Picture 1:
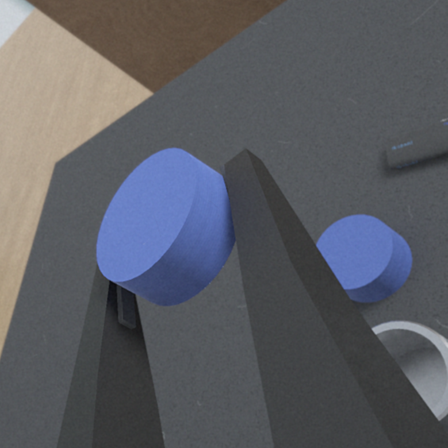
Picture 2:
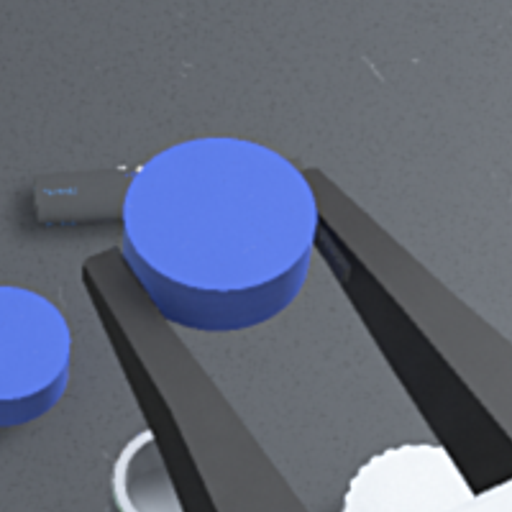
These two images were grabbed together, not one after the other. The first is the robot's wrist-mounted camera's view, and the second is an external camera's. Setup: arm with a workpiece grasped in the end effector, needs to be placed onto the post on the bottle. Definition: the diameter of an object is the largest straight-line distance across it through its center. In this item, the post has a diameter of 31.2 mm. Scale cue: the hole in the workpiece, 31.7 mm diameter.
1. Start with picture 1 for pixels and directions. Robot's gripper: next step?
Swing the workpiece's tail end 2° toward the viewer, pivoting on its leading end. Move the workpiece 1.0 mm toward the viewer. Then guide it straight on.
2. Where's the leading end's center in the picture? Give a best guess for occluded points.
x=185, y=238
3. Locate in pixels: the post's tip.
x=397, y=371
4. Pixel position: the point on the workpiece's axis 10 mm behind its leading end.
x=153, y=219
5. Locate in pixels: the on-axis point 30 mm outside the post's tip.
x=332, y=331
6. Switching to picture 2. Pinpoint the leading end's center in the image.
x=215, y=256
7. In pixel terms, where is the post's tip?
x=181, y=481
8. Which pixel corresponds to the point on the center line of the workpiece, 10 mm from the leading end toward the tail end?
x=218, y=223
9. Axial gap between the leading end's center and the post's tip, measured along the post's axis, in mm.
85.1 mm
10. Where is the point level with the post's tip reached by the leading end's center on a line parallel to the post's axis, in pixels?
x=178, y=479
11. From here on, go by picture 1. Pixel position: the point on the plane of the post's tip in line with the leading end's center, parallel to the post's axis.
x=395, y=369
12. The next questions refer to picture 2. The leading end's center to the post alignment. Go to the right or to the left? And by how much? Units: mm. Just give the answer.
right, 0.9 mm
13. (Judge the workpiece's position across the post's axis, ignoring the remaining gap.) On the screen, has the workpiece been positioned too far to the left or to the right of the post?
It has been positioned too far to the left.
